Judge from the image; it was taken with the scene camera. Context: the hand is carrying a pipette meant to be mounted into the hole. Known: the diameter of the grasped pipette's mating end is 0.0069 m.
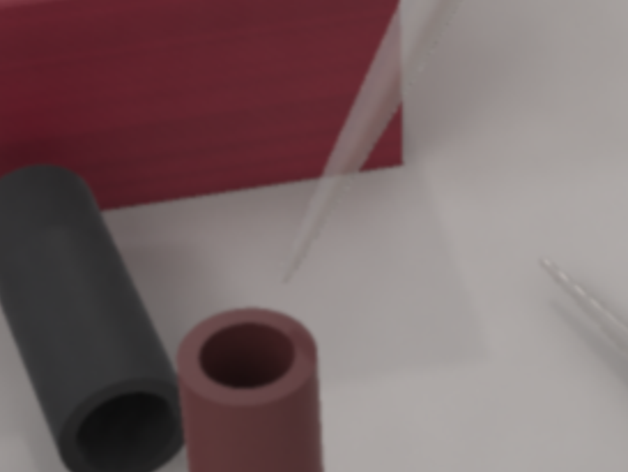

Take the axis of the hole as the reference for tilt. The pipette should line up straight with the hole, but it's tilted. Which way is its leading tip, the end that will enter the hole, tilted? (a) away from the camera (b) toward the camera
b

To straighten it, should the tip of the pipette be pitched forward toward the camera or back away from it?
The tip should be pitched back away from the camera.

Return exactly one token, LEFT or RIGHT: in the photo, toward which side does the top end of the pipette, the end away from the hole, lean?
RIGHT

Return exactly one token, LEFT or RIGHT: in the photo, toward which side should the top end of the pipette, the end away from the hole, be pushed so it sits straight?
LEFT

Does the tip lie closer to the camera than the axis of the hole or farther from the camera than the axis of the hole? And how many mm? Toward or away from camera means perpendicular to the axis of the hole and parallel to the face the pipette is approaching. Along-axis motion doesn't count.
7.0 mm farther

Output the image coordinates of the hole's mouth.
(246, 355)

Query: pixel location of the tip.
(282, 279)

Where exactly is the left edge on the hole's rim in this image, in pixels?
(198, 359)

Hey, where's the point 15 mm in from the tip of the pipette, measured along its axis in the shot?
(349, 154)

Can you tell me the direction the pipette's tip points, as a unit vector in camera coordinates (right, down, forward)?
[-0.43, 0.83, 0.36]

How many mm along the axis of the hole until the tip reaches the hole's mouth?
3.4 mm

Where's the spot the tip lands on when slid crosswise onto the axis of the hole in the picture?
(244, 330)

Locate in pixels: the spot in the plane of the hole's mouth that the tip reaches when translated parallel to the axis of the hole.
(284, 305)
